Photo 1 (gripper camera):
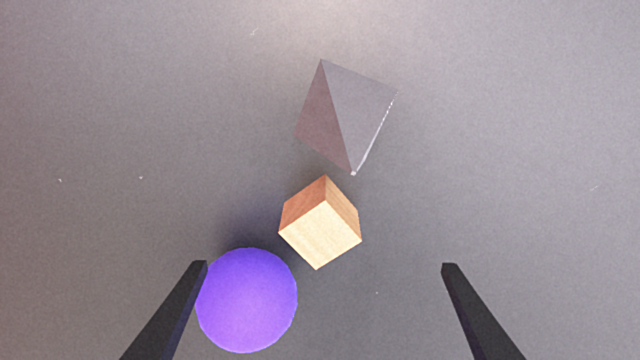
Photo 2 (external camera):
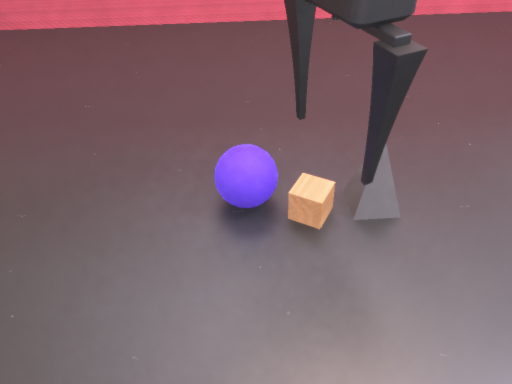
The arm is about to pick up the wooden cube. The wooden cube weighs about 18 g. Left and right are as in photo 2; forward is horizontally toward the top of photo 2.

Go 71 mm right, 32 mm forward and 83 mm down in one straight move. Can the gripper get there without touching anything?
No
